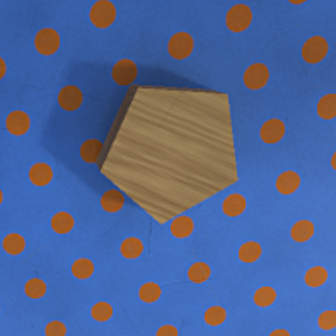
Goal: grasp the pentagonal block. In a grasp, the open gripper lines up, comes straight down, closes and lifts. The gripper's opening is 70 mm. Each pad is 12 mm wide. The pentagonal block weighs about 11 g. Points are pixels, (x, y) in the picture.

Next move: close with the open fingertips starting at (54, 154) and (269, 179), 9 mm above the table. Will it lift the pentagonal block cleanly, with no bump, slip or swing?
Yes.
